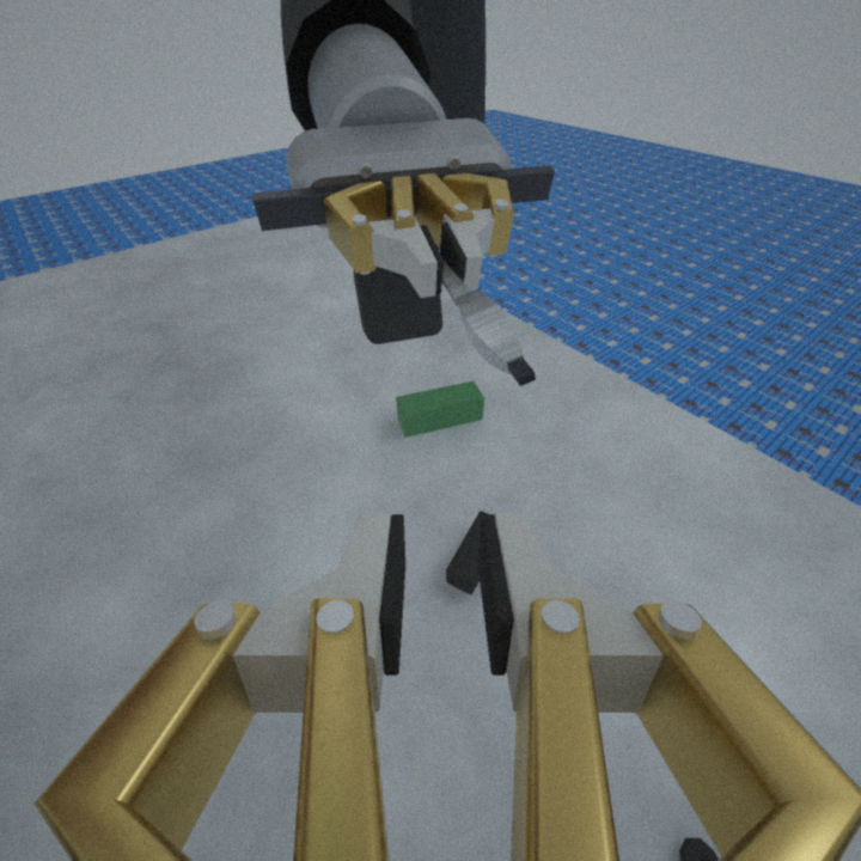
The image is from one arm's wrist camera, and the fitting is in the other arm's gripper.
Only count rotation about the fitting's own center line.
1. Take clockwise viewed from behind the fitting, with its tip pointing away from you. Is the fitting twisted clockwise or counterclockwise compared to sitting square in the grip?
Clockwise

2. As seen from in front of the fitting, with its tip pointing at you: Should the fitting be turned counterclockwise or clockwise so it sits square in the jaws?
Clockwise

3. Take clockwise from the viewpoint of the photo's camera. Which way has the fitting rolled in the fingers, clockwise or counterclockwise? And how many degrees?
16° counterclockwise

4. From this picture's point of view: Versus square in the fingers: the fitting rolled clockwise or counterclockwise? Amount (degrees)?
16° counterclockwise
